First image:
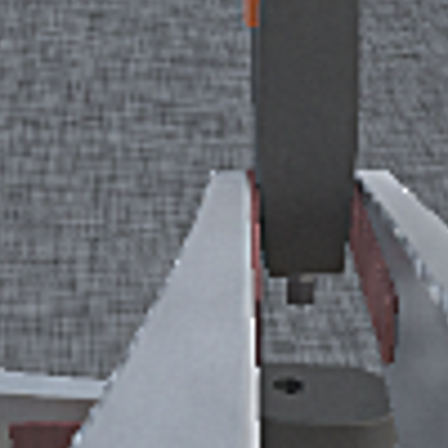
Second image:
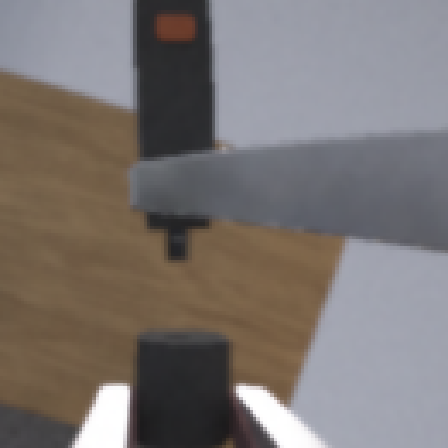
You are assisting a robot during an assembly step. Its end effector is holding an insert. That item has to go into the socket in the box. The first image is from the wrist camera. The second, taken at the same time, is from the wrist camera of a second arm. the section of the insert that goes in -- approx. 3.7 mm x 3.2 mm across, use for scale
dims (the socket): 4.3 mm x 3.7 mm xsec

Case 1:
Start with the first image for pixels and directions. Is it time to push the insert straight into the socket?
Not yet. Tilt the insert's back end 4 deg right, pivoting on its tip. Twist it 4 deg clockwise, as seen from its back end. Then guide it straight in.
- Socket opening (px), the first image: [289, 385]
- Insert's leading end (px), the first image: [299, 300]
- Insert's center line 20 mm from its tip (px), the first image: [303, 137]
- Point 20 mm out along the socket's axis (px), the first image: [304, 236]
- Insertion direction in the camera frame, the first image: [-0.06, 0.93, 0.36]
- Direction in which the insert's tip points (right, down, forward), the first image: [0.01, 0.94, 0.33]
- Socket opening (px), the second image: [176, 337]
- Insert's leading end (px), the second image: [177, 261]
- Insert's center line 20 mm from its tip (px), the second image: [174, 130]
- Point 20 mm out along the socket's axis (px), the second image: [178, 206]
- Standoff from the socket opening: 12 mm
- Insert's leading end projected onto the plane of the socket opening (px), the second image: [177, 337]
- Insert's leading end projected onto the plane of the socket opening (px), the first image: [290, 385]
